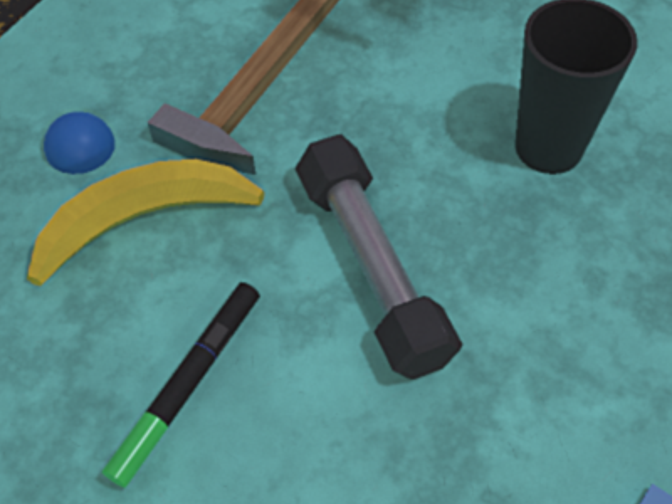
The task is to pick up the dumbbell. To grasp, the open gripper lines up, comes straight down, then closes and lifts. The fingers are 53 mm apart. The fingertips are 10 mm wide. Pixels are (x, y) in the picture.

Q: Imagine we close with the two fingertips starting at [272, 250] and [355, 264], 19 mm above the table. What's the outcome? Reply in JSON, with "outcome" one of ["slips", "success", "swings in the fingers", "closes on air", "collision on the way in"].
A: {"outcome": "collision on the way in"}
